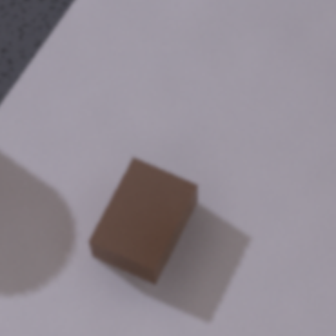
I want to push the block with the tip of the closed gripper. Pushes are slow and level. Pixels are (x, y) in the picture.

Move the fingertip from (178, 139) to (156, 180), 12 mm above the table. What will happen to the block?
It slides along with almost no turn.
